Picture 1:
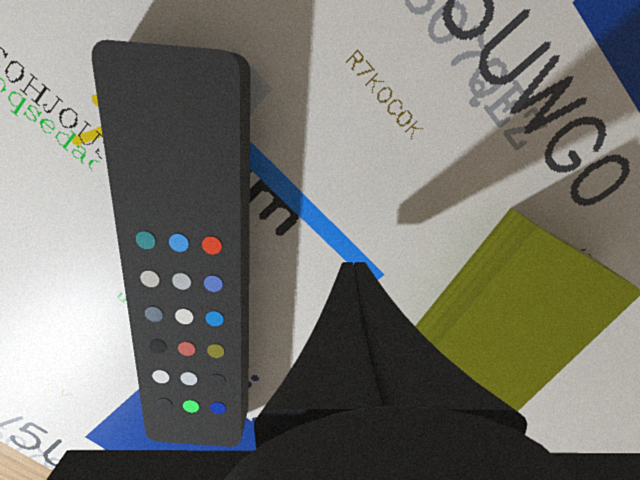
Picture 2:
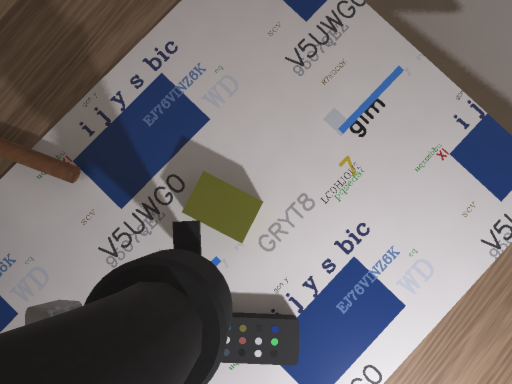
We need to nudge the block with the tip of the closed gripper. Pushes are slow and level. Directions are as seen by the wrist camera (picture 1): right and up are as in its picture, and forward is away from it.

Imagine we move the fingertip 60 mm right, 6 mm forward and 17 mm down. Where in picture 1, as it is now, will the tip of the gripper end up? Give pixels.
(504, 312)

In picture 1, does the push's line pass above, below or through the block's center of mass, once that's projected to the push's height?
Through it

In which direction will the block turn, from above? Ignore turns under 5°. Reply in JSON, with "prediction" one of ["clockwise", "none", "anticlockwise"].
{"prediction": "none"}

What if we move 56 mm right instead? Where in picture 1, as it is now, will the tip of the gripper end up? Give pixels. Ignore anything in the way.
(500, 270)

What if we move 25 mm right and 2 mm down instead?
(418, 275)
